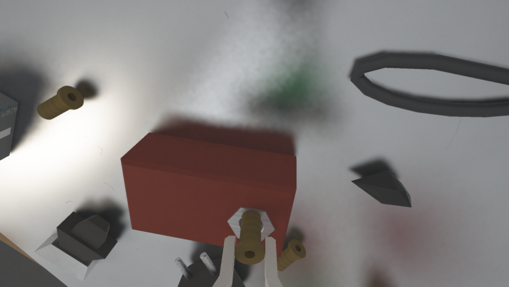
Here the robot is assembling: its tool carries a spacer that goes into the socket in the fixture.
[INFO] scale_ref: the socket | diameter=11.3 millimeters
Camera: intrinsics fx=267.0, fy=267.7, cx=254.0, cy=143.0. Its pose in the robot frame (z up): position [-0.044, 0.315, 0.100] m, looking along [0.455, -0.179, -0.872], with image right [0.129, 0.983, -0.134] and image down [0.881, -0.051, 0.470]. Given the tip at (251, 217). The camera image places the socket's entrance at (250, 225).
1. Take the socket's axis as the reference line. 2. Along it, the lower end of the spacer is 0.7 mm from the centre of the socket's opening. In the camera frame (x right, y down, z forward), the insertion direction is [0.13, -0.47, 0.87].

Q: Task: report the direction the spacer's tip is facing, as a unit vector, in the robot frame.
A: [-0.03, -0.11, -0.99]
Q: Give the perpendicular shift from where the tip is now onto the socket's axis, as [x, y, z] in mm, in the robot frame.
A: [5.5, -1.0, 0.0]
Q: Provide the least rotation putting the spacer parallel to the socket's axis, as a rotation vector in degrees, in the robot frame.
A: [6, -2, 0]
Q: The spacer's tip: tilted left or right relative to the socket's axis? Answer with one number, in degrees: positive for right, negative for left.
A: -7
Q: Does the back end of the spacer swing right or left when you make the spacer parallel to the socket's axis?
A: left
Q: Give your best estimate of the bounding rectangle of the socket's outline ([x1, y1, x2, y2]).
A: [238, 216, 263, 234]
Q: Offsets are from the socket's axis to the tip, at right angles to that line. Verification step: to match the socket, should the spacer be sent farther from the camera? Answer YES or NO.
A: YES
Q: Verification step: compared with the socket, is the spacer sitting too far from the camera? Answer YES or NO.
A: NO
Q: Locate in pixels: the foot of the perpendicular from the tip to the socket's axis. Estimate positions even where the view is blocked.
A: (250, 226)
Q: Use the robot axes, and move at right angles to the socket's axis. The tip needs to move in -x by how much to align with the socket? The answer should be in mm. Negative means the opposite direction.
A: -5.5
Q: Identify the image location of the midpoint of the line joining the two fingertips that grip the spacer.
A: (250, 239)
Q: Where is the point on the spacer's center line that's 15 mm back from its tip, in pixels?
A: (250, 245)
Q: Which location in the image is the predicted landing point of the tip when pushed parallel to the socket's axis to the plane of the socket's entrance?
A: (251, 216)
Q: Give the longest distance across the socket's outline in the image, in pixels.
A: 25 px
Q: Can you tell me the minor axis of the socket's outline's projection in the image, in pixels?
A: 18 px
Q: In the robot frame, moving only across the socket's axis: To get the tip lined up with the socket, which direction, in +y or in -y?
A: -y
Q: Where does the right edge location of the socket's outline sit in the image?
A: (262, 228)
